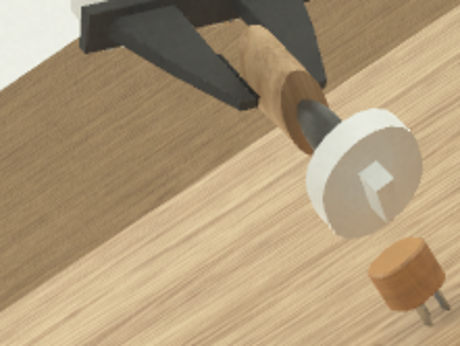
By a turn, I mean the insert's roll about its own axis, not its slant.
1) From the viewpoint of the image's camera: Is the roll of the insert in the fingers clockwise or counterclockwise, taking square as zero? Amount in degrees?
Counterclockwise, 27°
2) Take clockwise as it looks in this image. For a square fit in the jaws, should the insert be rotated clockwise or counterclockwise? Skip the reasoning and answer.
Clockwise
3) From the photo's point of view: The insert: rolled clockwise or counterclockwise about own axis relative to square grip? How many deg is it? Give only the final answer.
Counterclockwise, 27°
